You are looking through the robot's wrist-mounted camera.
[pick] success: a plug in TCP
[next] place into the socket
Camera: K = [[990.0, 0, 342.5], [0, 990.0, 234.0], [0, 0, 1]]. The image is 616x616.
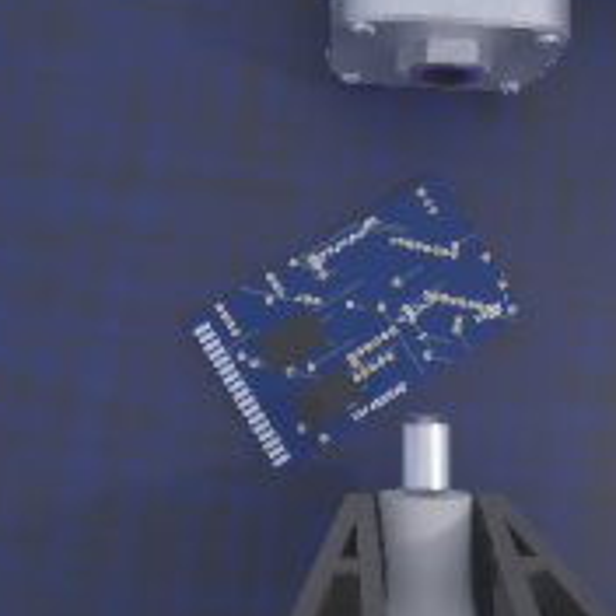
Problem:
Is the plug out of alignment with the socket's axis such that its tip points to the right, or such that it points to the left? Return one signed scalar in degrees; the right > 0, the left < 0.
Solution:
-2

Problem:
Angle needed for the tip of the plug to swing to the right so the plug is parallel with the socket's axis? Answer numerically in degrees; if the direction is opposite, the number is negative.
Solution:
2

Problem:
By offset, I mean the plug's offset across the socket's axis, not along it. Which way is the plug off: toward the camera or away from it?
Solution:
Toward the camera, 6.2 mm.

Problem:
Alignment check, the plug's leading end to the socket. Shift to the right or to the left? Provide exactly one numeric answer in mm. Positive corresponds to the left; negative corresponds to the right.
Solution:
-2.4

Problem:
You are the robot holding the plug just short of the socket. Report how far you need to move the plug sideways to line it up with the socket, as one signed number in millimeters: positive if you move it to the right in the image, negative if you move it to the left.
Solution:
+2.4 mm

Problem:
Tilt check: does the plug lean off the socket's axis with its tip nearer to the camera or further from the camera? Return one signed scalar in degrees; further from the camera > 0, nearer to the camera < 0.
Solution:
-2
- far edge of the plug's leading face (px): (424, 414)
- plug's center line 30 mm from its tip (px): (425, 585)
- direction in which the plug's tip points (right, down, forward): [0.01, -0.99, 0.13]

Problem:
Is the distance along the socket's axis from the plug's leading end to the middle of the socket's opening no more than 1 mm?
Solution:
no
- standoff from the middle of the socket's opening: 66.4 mm
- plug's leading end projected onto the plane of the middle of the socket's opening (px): (432, 66)
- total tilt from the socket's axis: 2°
